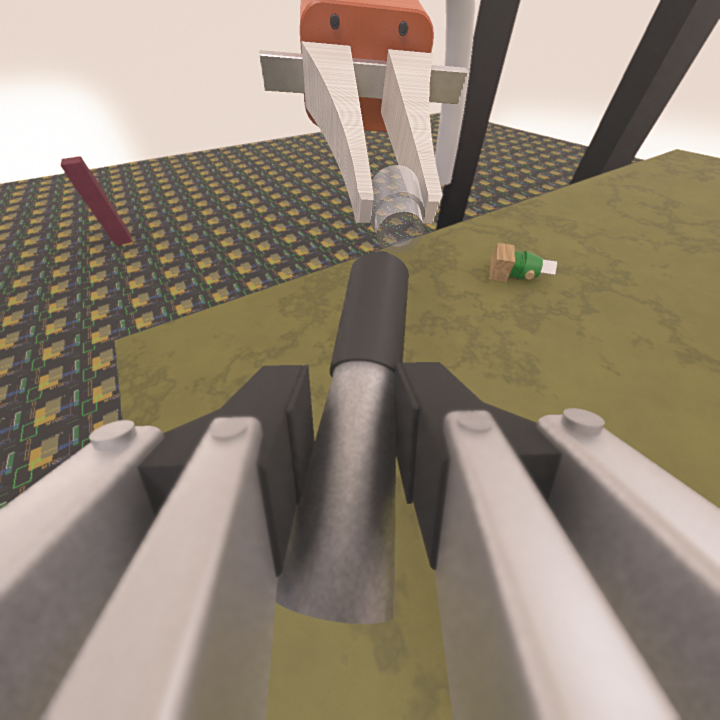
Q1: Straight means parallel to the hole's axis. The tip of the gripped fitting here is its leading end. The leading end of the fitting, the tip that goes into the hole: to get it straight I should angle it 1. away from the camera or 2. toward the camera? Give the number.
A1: 2
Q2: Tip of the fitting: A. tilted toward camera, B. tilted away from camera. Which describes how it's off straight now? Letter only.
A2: B
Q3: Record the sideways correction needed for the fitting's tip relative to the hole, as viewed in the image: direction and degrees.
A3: Left, 9°
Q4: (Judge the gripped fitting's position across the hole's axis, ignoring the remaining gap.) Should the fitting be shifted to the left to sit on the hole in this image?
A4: No
